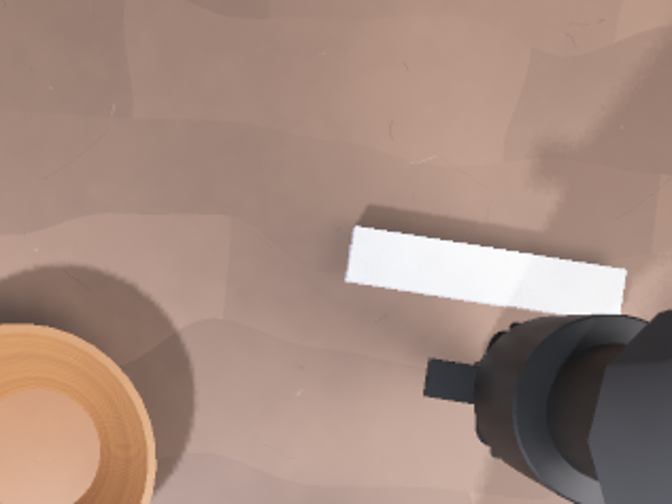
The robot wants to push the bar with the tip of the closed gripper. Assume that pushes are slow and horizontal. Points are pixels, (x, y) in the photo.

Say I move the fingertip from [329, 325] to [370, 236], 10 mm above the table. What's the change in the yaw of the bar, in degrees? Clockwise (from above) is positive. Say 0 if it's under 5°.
20
